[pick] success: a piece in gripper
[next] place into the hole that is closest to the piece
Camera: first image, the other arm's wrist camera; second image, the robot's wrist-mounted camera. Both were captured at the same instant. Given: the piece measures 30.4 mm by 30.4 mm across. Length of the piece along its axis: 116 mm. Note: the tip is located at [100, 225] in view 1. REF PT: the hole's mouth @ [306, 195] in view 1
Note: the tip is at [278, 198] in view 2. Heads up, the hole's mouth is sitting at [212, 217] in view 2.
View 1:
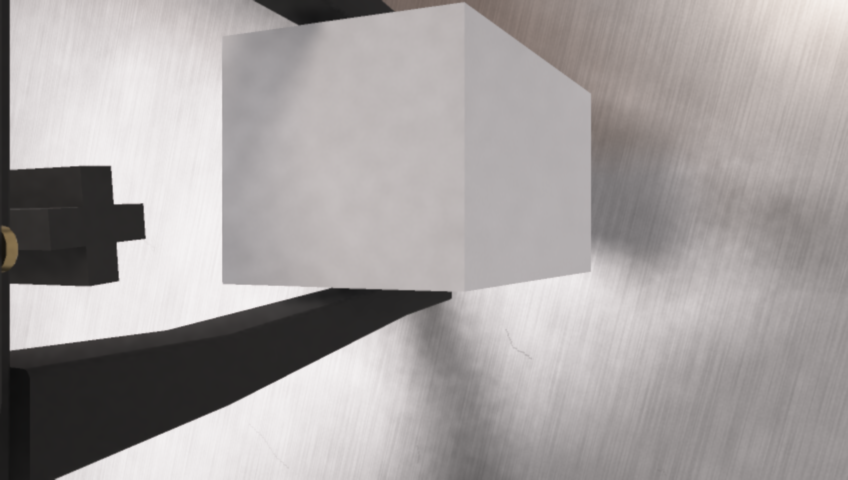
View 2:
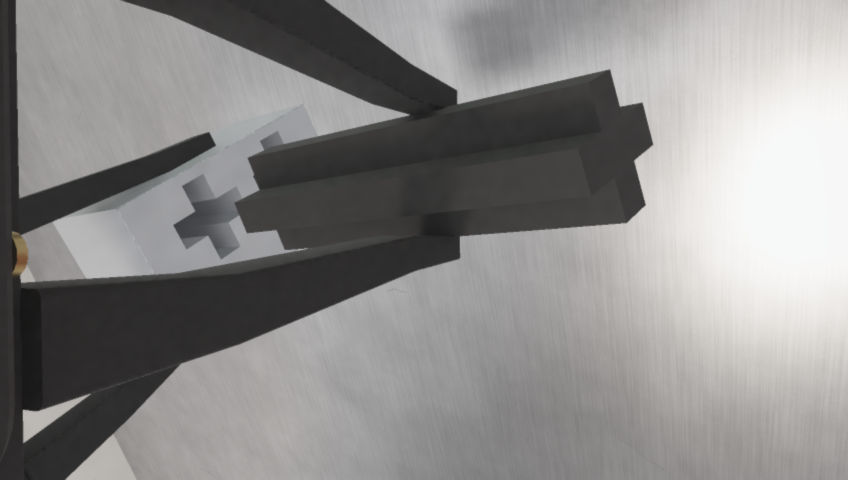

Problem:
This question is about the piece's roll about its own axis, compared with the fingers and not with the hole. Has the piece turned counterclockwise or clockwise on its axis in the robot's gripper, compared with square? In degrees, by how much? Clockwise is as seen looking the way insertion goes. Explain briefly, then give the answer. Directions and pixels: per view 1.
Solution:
Across its tip, its midline runs from [96, 165] to [104, 284]
Square in the fingers, that would run from [76, 170] to [122, 275]
So it's rolled about 24° counterclockwise
Answer: Counterclockwise, 24°

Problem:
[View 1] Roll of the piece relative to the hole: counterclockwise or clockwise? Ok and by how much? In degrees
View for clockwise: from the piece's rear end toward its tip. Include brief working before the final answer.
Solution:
Across its tip, its midline runs from [96, 165] to [104, 284]
Matched to the hole, that would run from [100, 165] to [100, 284]
So it's rolled about 5° clockwise
Answer: Clockwise, 5°

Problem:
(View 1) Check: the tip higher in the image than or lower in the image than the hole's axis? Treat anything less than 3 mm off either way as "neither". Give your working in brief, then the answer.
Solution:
Tip at [100, 225], hole at [306, 195]
Gap along the axis ≈ 56.2 mm
Pushed straight in, it lands at [281, 223]
Its miss has a component of 27.4 px toward the bottom of the picture
Scale that way ≈ 4.33 px/mm
Offset = 27.4 / 4.33 = 6.3 mm
Answer: Lower

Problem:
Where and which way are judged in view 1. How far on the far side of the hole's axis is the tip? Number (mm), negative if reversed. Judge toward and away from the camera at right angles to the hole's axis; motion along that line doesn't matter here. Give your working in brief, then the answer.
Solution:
View 1: tip at [100, 225], hole at [306, 195]
View 2: tip at [278, 198], hole at [212, 217]
Let g be the gap along the axis, d the offset away from view 1's camera, and s the offset downward in view 1
s ≈ 6.3 mm
In view 1 it looks 52.5 mm out along the axis: 0.83 g - 0.56 d + 0.01 s = 52.5
In view 2 it looks 20.2 mm out along the axis: 0.54 g + 0.8 d - 0.27 s = 20.2
Solving: g = 56.1 mm, d = -10.5 mm
Answer: -10.5
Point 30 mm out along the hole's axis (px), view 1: [206, 198]
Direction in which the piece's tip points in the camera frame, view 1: [0.90, 0.00, -0.43]
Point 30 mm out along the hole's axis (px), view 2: [260, 210]
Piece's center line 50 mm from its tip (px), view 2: [393, 181]
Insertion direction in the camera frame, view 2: [-0.73, 0.06, 0.68]
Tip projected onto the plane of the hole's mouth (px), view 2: [182, 213]
